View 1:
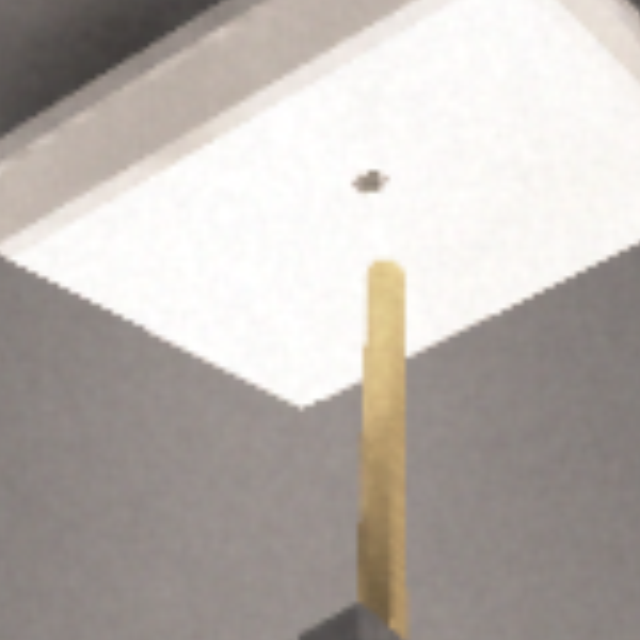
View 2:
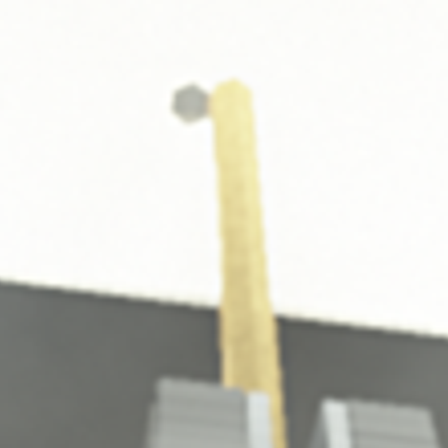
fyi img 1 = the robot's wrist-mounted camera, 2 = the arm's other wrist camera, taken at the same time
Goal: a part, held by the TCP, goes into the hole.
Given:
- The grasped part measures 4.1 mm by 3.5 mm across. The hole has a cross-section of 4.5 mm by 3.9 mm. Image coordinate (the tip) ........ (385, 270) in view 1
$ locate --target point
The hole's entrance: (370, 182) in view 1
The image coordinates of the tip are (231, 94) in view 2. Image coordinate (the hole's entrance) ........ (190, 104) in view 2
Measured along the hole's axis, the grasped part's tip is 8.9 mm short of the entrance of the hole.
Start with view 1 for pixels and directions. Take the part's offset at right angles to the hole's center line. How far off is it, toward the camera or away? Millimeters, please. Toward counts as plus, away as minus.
-3 mm

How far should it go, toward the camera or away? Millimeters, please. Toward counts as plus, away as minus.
+3 mm

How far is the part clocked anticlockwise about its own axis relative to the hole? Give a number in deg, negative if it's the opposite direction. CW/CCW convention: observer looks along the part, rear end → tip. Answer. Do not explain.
2.2

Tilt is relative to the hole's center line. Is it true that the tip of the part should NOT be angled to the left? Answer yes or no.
no

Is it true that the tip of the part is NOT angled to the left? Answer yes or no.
yes

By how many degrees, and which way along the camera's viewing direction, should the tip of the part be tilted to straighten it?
19.7° toward the camera
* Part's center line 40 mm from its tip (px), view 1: (381, 601)
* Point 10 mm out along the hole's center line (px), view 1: (384, 262)
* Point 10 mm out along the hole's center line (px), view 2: (208, 128)
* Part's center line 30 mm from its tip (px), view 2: (246, 307)
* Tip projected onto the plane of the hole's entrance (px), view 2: (214, 74)
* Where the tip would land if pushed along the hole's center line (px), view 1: (373, 200)
